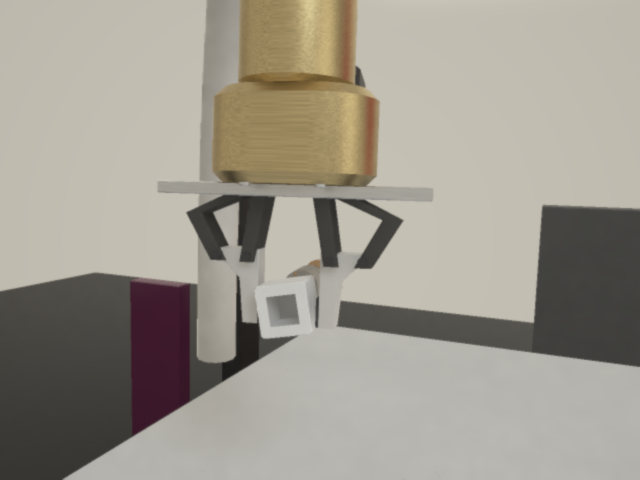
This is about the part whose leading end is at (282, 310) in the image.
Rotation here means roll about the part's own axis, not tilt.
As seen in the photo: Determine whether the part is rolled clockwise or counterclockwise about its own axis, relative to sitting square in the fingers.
Counterclockwise
